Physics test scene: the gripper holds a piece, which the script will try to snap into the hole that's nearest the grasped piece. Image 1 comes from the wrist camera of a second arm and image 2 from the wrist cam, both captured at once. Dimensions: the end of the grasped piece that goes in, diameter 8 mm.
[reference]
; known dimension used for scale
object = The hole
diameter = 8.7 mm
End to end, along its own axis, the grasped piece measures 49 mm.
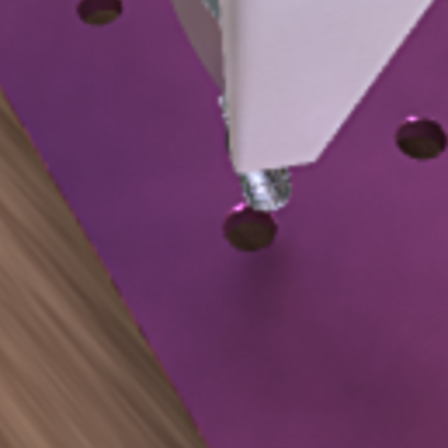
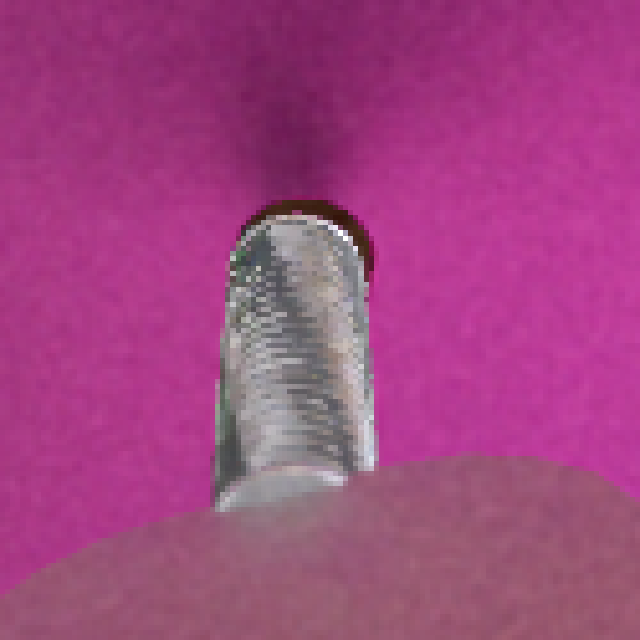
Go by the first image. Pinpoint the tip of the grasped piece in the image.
(267, 191)

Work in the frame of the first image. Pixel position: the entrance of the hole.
(249, 227)

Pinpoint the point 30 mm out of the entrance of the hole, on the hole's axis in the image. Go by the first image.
(243, 129)

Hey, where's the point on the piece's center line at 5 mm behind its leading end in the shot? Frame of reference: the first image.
(264, 175)

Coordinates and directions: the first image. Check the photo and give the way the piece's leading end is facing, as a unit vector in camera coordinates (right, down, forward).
[0.17, 0.52, 0.84]

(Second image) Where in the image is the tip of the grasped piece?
(295, 273)

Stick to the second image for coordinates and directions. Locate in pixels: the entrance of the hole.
(302, 266)

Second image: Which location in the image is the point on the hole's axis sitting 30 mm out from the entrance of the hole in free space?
(299, 482)

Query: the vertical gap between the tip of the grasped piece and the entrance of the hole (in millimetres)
10.1

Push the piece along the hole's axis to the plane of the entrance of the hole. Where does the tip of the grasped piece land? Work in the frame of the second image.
(297, 214)

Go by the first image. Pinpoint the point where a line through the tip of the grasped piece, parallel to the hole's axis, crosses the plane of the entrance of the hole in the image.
(268, 221)

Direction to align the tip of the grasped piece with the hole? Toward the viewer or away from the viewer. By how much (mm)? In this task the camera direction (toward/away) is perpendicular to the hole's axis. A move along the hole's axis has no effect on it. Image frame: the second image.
3.4 mm away

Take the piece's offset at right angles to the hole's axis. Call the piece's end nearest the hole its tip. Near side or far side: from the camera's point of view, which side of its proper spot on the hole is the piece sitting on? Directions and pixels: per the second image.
Near side

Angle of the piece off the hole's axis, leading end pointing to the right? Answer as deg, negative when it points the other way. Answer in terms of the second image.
-1

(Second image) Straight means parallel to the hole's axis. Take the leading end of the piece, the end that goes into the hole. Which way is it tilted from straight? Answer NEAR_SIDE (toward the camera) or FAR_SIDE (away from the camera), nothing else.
NEAR_SIDE
